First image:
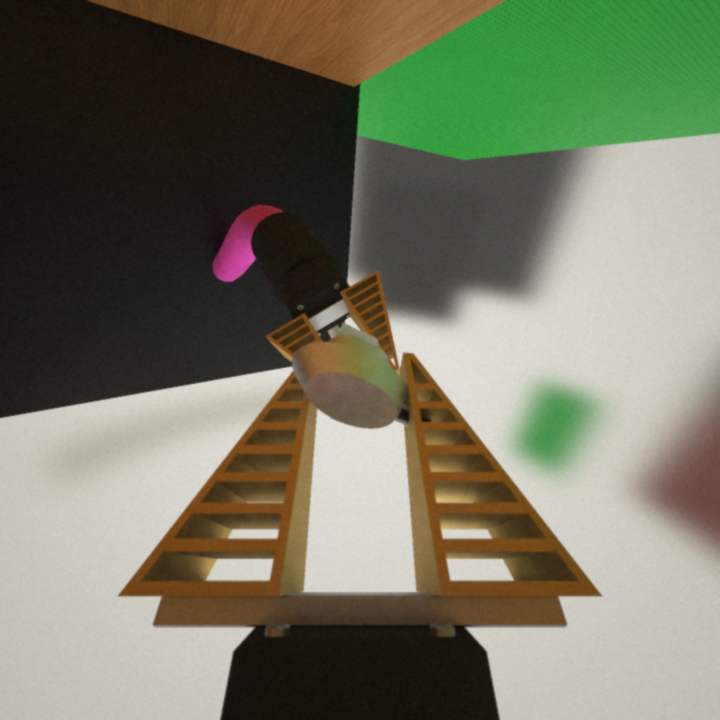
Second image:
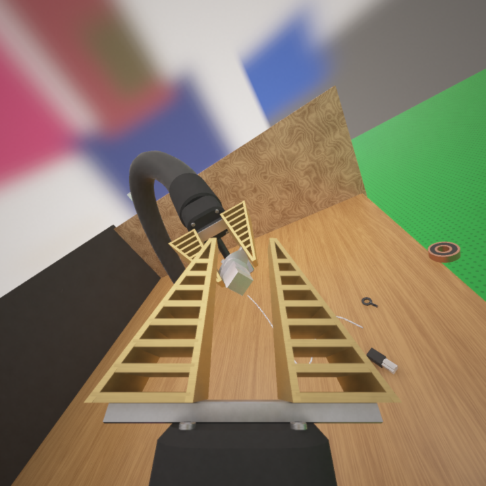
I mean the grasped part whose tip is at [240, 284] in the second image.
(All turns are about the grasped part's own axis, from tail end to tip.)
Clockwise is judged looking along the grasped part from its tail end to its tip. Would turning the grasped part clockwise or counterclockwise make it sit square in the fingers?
Counterclockwise

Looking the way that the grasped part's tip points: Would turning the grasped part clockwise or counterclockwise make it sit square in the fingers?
Counterclockwise
